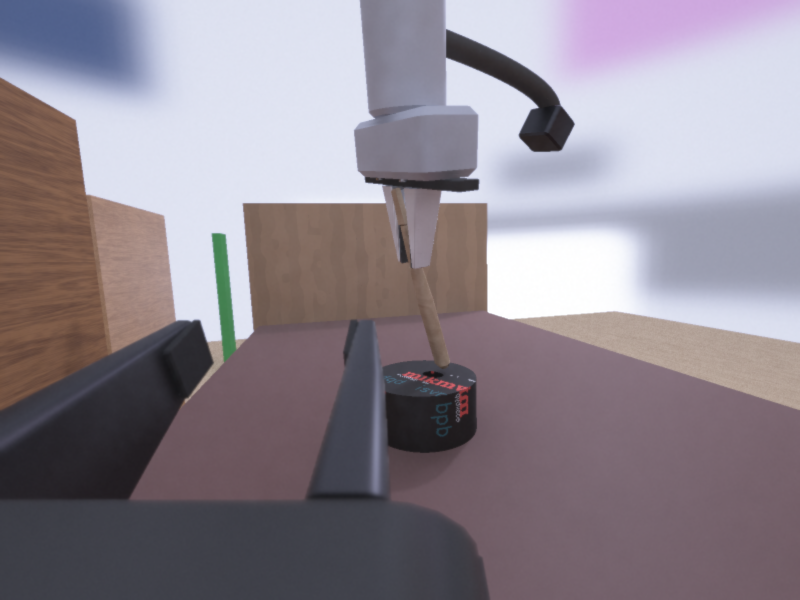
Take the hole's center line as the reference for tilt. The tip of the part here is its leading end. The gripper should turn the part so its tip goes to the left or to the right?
So the tip goes to the left.

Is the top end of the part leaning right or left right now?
Left

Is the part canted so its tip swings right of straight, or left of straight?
Right

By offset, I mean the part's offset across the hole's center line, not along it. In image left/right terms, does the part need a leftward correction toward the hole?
Yes

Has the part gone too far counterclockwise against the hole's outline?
No

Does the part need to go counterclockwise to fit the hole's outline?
Yes

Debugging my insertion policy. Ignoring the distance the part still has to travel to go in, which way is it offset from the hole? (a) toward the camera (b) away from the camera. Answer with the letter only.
b

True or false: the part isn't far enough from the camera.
False

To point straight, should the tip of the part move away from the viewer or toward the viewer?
toward

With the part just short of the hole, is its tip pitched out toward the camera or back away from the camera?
Back away from the camera

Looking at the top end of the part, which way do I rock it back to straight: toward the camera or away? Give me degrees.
Away from the camera, 12.4°
